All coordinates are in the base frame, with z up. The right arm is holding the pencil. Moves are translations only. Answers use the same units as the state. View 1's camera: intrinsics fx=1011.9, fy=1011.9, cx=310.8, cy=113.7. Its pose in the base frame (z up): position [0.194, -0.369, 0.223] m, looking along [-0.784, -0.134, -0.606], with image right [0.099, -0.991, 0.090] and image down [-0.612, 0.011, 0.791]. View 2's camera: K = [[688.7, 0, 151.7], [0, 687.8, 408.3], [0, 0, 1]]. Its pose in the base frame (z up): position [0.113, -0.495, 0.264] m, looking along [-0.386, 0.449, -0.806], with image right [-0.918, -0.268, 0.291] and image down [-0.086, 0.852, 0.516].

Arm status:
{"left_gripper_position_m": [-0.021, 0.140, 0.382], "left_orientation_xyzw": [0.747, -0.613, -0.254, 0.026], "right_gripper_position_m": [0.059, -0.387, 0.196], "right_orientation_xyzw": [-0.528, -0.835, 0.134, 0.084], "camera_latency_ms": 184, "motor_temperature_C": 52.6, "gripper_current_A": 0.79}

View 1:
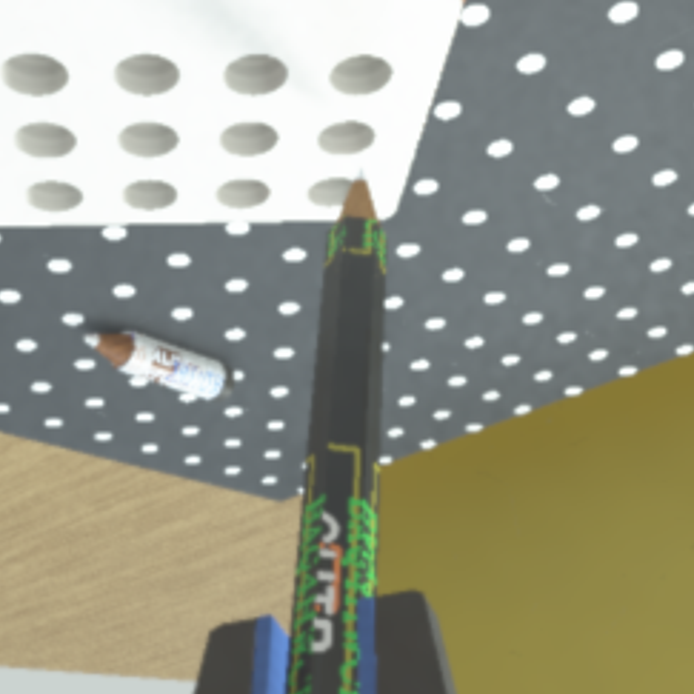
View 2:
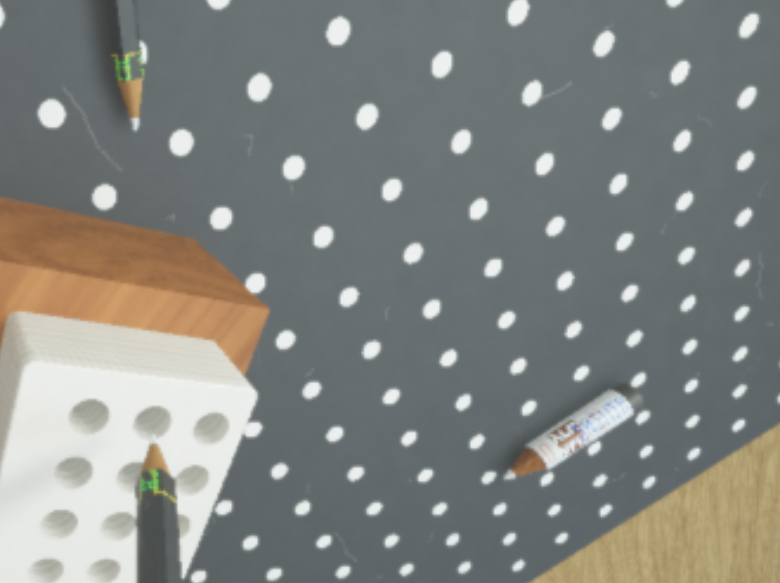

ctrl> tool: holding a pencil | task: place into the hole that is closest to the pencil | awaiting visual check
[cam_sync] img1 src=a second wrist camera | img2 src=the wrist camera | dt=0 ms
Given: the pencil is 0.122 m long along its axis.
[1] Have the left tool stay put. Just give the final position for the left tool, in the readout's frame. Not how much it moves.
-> [-0.021, 0.140, 0.382]
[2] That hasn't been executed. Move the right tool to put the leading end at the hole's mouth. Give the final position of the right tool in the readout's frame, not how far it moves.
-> [0.056, -0.386, 0.187]
